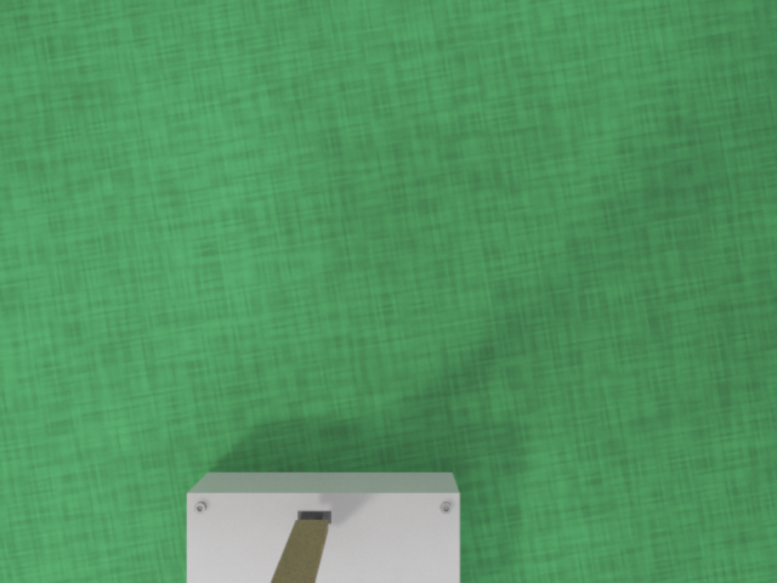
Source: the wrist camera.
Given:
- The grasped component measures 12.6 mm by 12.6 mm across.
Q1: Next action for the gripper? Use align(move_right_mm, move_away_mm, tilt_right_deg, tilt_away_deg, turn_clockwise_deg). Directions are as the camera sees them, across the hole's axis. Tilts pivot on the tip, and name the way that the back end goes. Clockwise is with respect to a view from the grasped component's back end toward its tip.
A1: align(0.0, 0.0, 0, 0, 0)

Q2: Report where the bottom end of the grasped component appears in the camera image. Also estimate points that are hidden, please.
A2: (311, 536)

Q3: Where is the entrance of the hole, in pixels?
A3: (314, 527)

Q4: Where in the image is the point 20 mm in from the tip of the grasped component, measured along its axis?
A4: (304, 559)

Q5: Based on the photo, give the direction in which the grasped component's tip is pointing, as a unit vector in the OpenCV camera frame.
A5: [0.00, 0.00, 1.00]

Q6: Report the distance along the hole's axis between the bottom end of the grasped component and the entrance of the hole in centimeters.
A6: 0.81 cm

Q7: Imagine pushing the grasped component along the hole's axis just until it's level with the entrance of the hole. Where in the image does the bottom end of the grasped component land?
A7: (314, 528)

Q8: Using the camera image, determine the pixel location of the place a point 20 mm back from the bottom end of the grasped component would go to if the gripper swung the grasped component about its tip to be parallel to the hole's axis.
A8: (304, 559)
